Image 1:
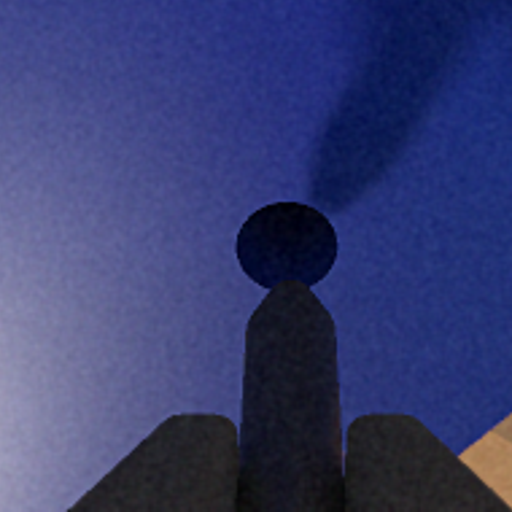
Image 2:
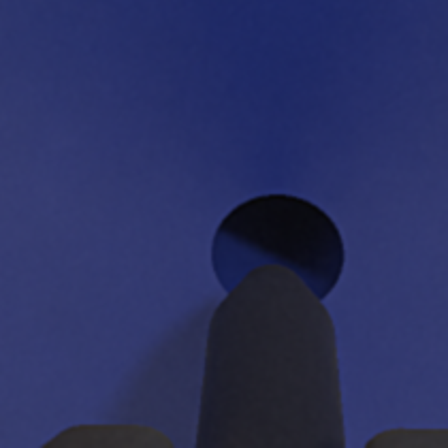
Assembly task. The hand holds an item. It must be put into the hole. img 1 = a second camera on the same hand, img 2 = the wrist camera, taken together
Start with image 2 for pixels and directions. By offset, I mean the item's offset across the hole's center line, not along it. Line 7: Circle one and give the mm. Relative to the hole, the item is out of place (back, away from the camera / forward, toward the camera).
Forward, toward the camera, 1.4 mm

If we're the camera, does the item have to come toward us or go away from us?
away from us
